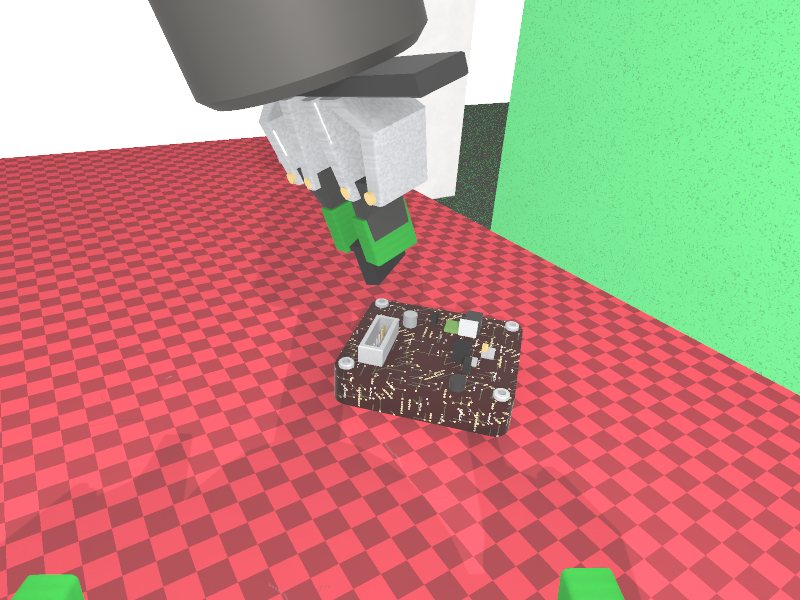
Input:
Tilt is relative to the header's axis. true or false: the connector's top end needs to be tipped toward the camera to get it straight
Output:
false
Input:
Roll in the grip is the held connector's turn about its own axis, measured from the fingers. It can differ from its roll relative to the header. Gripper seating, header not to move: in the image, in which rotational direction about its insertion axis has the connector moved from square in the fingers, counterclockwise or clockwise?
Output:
Counterclockwise
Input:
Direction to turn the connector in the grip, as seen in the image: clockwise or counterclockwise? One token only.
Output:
clockwise
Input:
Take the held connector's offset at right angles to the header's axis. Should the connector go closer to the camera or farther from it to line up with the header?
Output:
Farther
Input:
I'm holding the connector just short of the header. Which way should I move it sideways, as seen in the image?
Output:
Left.
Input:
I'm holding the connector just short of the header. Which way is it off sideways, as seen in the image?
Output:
Right.
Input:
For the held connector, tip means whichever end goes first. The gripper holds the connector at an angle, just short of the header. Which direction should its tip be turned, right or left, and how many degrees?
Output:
Left, 19.3 degrees
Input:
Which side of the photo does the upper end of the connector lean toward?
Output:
The left.
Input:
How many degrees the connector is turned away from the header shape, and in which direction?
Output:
14.8° clockwise
